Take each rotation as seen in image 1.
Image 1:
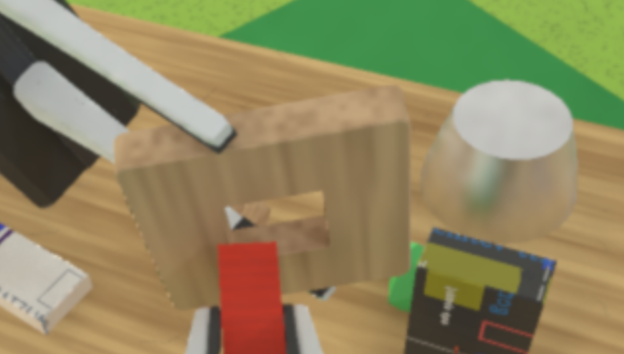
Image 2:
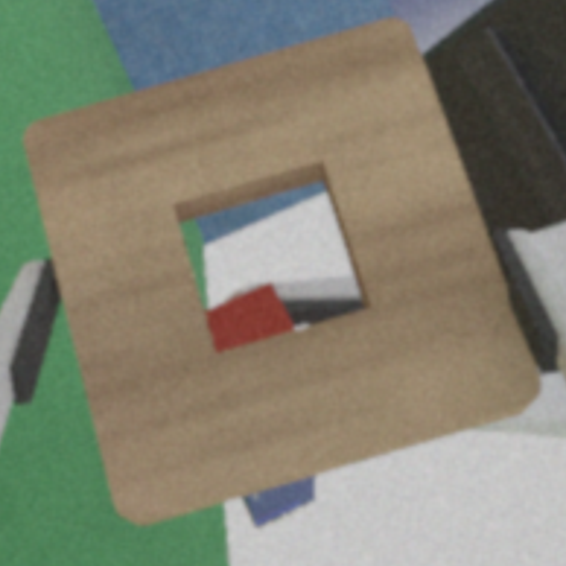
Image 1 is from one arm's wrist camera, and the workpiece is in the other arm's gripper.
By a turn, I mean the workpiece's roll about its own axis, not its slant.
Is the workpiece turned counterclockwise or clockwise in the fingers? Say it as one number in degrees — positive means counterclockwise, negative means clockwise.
-13
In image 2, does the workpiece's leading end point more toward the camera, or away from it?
away
